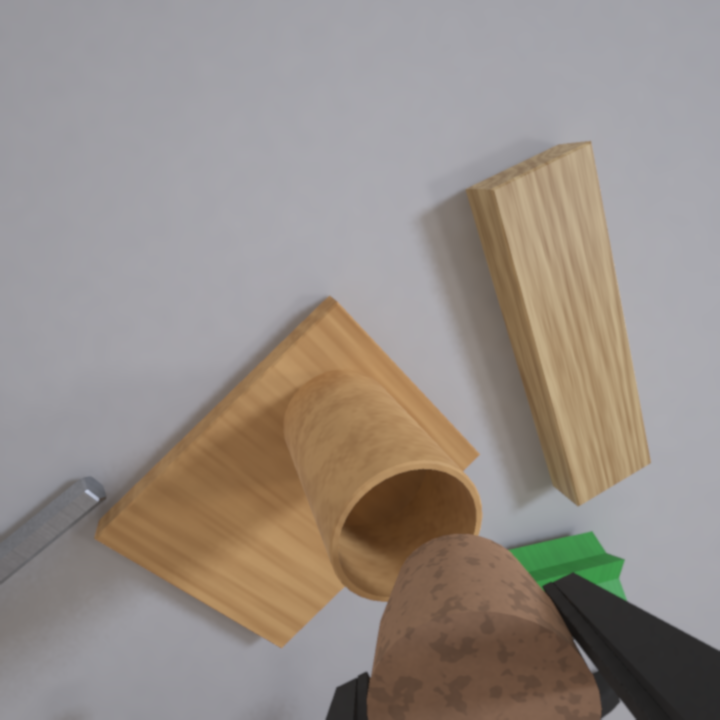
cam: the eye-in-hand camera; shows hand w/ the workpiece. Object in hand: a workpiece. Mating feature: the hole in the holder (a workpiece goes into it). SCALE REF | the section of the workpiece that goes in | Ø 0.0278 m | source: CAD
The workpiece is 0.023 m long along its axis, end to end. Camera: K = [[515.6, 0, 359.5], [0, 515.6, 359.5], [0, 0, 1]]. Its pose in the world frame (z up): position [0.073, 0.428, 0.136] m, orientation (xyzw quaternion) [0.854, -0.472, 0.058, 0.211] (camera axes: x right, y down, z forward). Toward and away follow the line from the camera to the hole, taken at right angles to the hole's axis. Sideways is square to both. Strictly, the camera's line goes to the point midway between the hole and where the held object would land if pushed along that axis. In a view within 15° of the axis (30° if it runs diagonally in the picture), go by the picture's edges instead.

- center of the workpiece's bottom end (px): (461, 593)
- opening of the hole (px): (410, 535)
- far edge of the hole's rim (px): (439, 580)
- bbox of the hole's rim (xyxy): [338, 468, 476, 596]
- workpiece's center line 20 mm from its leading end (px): (478, 690)
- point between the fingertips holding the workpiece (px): (461, 642)
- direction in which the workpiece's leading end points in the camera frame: [0.08, -0.21, 0.97]
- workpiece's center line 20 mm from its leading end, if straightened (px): (530, 698)
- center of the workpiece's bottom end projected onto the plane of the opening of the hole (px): (431, 548)

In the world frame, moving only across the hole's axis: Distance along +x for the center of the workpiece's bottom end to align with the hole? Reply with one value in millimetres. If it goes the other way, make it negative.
0.8

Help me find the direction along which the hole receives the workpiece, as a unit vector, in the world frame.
[0.00, 0.00, -1.00]

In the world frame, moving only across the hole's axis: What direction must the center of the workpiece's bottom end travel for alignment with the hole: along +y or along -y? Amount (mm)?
+y, 6.2 mm

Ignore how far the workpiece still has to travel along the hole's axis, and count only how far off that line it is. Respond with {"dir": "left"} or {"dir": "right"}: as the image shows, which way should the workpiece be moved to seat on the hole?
{"dir": "left"}

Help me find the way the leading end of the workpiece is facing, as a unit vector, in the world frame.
[0.12, -0.37, -0.92]

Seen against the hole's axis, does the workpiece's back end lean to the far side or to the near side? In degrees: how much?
near side, 16.9°

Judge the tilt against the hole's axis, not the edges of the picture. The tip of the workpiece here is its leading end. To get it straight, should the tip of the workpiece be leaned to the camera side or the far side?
Lean it 16.9° to the camera side.

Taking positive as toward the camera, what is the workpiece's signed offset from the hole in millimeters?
-5.9 mm
